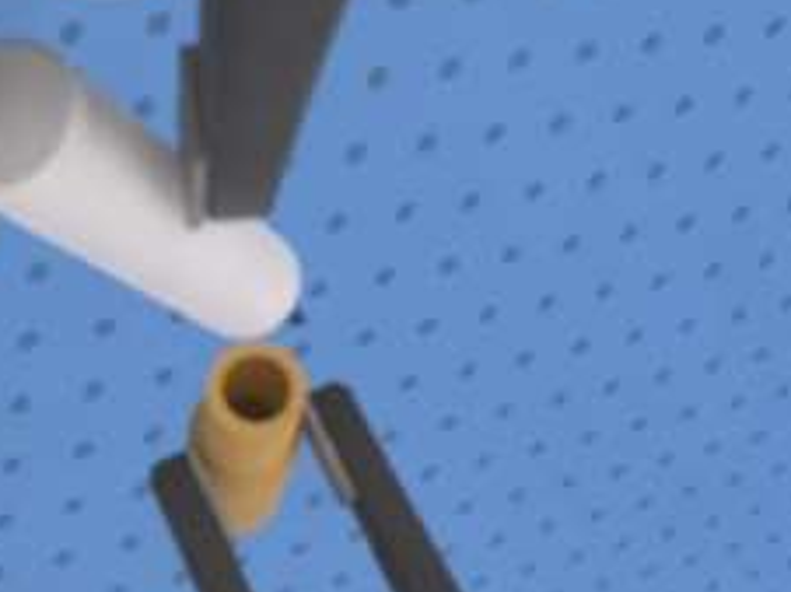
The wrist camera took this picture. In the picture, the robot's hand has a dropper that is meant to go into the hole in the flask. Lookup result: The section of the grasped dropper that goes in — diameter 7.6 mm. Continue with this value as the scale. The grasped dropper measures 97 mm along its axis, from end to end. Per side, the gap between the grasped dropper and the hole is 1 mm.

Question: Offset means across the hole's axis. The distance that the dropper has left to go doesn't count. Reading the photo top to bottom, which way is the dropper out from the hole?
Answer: Toward the top

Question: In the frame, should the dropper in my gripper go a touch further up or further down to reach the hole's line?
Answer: down

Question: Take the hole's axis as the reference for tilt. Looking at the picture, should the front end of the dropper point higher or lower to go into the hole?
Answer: lower

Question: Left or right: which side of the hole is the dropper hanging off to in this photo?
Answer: right

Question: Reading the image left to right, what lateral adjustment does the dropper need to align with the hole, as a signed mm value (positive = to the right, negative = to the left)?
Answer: -5.1 mm

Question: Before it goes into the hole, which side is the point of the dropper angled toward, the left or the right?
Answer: It's angled toward the right.
